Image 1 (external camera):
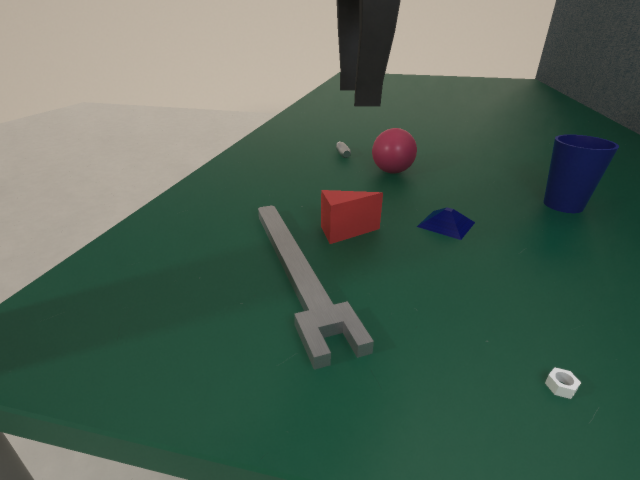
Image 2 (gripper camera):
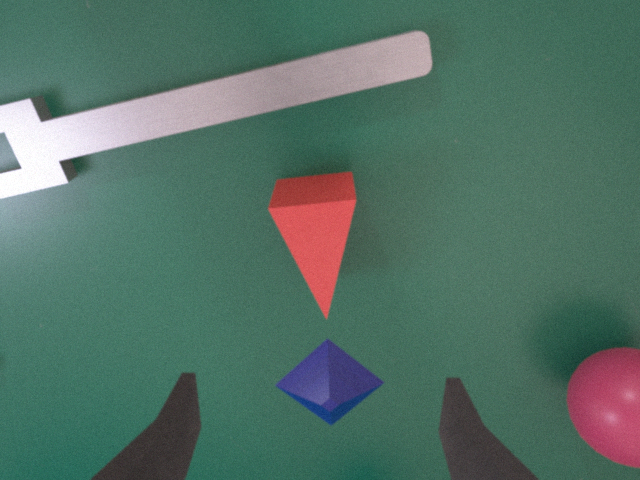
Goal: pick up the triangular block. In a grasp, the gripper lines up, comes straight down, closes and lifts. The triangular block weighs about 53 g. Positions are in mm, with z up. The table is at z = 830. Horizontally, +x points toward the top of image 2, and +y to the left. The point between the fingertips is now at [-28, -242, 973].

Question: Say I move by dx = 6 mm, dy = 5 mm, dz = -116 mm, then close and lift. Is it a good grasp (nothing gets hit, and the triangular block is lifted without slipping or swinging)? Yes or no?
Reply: Yes

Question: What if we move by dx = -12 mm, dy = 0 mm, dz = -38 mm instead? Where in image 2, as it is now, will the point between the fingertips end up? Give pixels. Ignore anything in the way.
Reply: [321, 358]

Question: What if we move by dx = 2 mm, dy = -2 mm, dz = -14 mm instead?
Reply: [326, 369]

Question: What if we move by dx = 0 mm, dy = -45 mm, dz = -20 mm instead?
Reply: [449, 363]

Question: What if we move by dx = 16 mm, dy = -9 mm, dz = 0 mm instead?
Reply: [348, 362]

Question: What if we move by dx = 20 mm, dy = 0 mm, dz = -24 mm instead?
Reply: [320, 307]

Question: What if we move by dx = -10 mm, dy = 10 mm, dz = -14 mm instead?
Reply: [291, 395]

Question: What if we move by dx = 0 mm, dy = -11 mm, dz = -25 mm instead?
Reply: [351, 354]

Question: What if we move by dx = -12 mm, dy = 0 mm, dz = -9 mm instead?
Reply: [320, 413]
